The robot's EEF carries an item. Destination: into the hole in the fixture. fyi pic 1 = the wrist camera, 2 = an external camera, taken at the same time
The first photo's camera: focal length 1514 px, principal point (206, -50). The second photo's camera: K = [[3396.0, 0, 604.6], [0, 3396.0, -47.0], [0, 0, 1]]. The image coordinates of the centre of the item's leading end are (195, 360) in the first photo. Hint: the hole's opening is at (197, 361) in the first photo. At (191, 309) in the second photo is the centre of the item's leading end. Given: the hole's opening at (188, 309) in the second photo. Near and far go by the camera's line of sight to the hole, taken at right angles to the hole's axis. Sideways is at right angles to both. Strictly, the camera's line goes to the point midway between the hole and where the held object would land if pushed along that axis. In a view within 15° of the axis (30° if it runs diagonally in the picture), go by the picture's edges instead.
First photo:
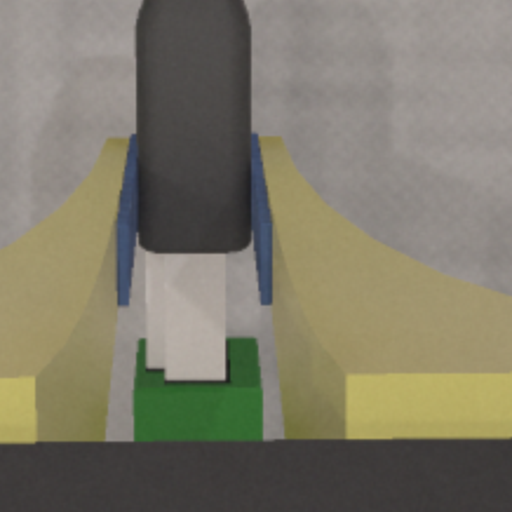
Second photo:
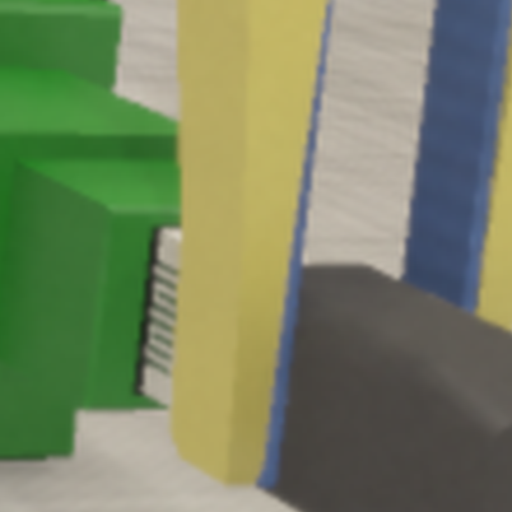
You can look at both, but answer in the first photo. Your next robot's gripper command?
It's lined up and straight, so slide it straight in.
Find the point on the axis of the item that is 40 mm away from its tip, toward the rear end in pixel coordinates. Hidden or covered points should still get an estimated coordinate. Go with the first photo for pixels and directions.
(193, 16)
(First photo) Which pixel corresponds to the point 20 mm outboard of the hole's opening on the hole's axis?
(196, 192)
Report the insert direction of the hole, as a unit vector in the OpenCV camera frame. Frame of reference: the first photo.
[0.01, 0.99, 0.14]
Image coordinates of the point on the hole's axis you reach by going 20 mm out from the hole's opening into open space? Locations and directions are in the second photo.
(325, 383)
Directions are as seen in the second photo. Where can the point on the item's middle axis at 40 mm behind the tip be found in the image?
(489, 467)
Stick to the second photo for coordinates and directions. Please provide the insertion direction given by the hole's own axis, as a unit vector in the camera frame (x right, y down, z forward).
[-0.56, -0.16, 0.82]
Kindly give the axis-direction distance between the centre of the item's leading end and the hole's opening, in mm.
0.2 mm
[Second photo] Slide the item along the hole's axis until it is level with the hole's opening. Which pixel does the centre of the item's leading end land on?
(190, 309)
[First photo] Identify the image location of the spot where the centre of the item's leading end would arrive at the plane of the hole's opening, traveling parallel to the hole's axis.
(195, 361)
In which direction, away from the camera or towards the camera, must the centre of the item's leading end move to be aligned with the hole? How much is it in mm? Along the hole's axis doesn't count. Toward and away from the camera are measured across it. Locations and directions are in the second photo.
towards, 0.2 mm
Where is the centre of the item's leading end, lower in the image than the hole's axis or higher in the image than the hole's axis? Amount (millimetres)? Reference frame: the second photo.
higher, 0.1 mm
